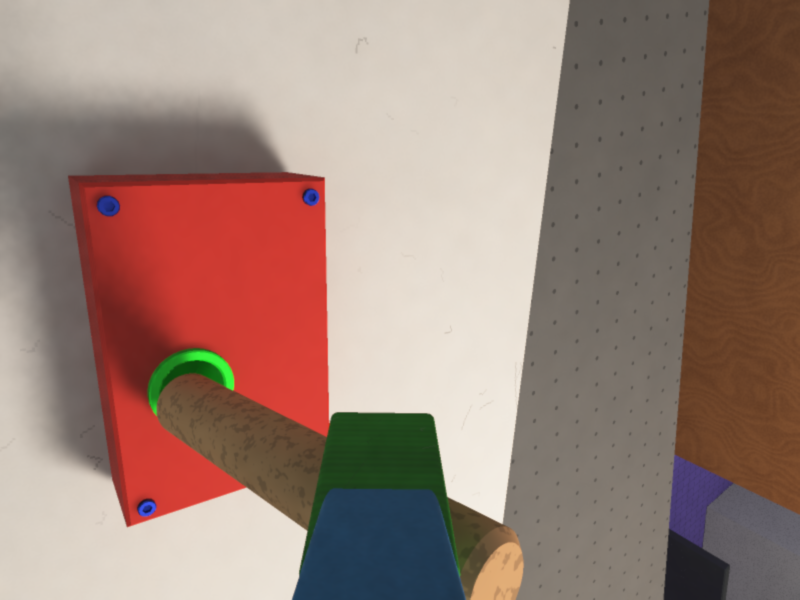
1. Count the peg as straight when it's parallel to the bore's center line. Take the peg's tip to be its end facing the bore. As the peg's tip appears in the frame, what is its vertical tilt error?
Tip tilted down
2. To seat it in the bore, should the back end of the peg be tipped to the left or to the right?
left
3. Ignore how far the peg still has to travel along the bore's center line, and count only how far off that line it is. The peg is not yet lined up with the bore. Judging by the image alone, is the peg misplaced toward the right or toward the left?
Toward the left
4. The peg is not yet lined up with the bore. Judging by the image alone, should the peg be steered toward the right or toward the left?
Toward the right
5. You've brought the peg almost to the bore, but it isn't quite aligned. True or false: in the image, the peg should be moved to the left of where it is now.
False
